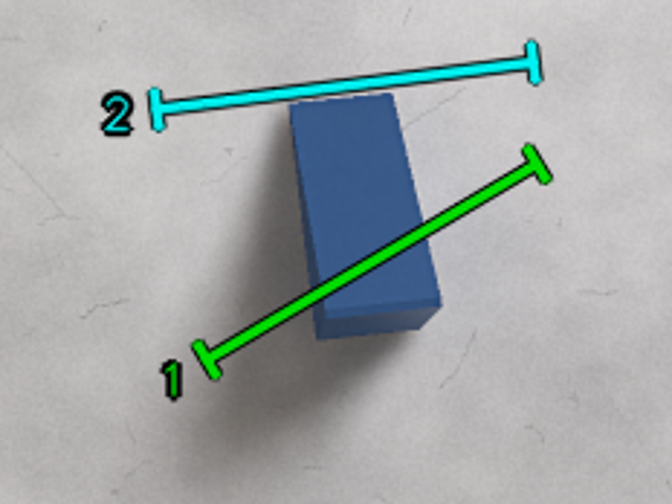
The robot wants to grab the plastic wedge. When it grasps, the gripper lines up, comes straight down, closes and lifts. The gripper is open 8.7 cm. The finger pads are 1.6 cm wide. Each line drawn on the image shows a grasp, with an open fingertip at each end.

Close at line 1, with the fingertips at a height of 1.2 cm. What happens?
It's held firmly, and lifts cleanly.
